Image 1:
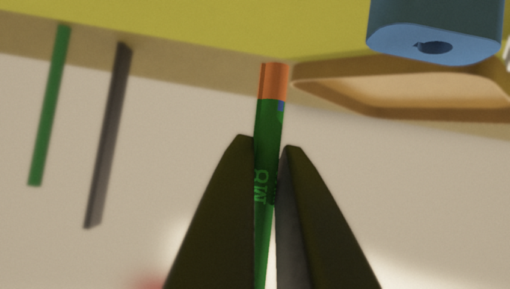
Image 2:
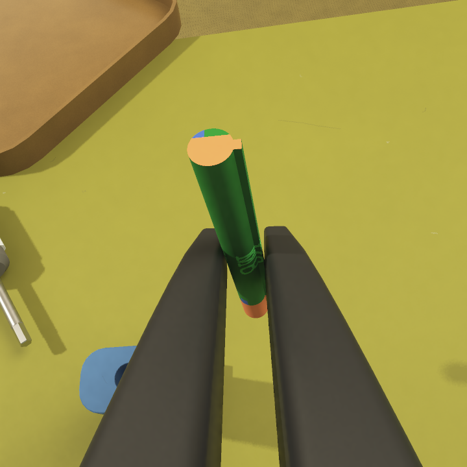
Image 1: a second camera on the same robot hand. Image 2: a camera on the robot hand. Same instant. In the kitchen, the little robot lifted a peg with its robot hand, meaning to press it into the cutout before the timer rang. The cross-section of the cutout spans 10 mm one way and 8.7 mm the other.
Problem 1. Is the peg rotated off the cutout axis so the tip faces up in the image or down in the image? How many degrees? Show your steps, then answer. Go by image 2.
Tip at (255, 306)
50 mm back along its center line: (232, 225)
If it were straight, that would be at (247, 238)
The difference has a component of 13.4 px up in the image
At about 4.32 px/mm, that's 13.4 / 4.32 = 3.1 mm
Its tail end leans asin(3.1 / 50) = 4° that way, so its tip points down in the image
Answer: 4° down
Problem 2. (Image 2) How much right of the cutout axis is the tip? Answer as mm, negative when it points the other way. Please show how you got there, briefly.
Tip at (255, 306), cutout at (128, 377)
Gap along the axis ≈ 7.1 mm
Pushed straight in, it lands at (256, 312)
Its miss has a component of 125.6 px right
Scale that way ≈ 3.16 px/mm
Offset = 125.6 / 3.16 = 39.7 mm
Answer: 39.7
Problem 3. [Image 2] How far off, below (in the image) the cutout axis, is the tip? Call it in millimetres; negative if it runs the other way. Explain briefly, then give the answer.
Tip at (255, 306), cutout at (128, 377)
Gap along the axis ≈ 7.1 mm
Pushed straight in, it lands at (256, 312)
Its miss has a component of 63.0 px up in the image
Scale that way ≈ 3.21 px/mm
Offset = 63.0 / 3.21 = 19.6 mm
Answer: -19.6
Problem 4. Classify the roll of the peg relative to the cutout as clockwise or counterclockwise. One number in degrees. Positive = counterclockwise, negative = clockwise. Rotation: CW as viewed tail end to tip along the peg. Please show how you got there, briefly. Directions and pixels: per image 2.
Across its tip, its midline runs from (241, 306) to (270, 305)
Matched to the cutout, that would run from (241, 307) to (270, 304)
So it's rolled about 2° clockwise
Answer: -2
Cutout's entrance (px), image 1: (434, 48)
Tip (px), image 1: (277, 65)
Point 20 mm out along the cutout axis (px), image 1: (427, 118)
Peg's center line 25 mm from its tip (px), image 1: (268, 144)
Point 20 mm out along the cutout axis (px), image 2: (107, 366)
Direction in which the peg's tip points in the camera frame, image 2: [0.14, 0.48, 0.87]
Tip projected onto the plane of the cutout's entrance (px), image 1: (280, 44)
